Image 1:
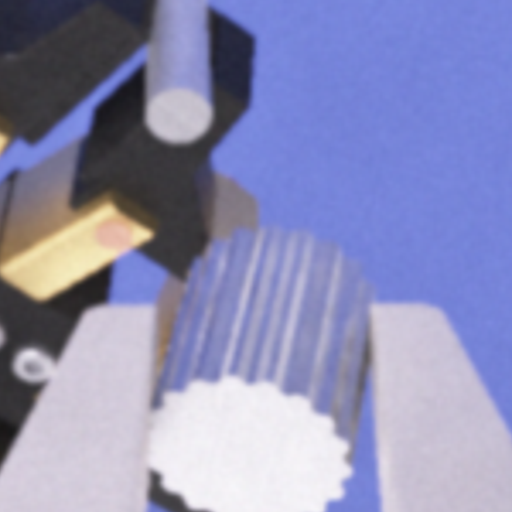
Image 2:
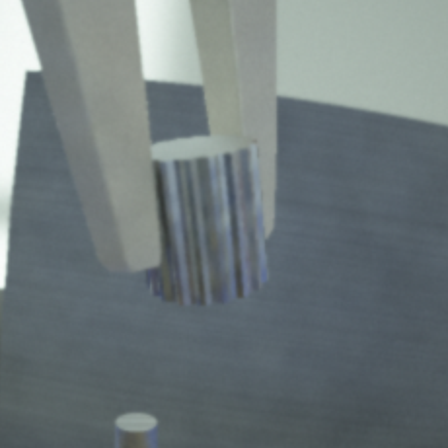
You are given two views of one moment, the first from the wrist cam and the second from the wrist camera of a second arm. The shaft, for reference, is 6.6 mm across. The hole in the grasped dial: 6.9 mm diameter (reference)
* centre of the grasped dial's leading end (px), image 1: [282, 299]
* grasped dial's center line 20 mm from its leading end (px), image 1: [245, 453]
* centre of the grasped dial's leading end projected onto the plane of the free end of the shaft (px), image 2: [203, 416]
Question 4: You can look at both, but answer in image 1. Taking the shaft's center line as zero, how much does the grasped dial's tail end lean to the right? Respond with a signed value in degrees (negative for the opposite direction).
-12
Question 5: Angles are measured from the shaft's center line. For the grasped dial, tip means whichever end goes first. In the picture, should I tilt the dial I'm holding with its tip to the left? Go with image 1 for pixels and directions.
Yes
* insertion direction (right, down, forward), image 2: [0.00, 0.98, 0.18]
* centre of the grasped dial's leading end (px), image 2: [208, 279]
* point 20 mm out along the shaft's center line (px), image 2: [136, 299]
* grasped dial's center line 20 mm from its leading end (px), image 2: [193, 148]
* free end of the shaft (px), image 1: [178, 115]
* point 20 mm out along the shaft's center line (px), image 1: [181, 236]
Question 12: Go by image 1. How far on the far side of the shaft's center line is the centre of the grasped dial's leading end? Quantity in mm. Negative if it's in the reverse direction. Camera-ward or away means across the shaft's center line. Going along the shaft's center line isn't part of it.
6.1
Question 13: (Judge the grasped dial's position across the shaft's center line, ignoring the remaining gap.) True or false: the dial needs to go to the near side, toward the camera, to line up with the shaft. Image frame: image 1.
True
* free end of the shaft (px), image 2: [136, 422]
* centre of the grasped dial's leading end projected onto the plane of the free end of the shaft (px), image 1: [269, 158]
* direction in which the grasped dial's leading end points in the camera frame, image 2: [0.14, 0.93, 0.33]
